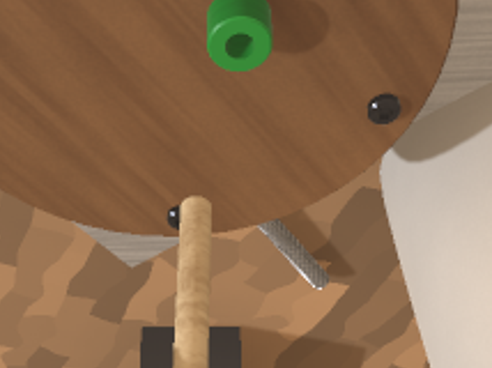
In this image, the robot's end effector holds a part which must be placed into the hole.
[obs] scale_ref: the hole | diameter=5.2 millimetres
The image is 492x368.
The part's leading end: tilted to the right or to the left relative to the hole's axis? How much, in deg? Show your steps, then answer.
Leading end at [196, 206]
20 mm back along its center line: [192, 312]
If it were straight, that would be at [196, 313]
The difference has a component of 4.4 px to the left
At about 7.02 px/mm, that's 4.4 / 7.02 = 0.6 mm
Its rear end leans asin(0.6 / 20) = 2° that way, so its leading end points to the right
Answer: Right, 2 deg
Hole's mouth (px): [240, 46]
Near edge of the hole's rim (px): [240, 33]
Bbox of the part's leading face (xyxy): [180, 195, 212, 217]
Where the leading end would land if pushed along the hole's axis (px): [195, 47]
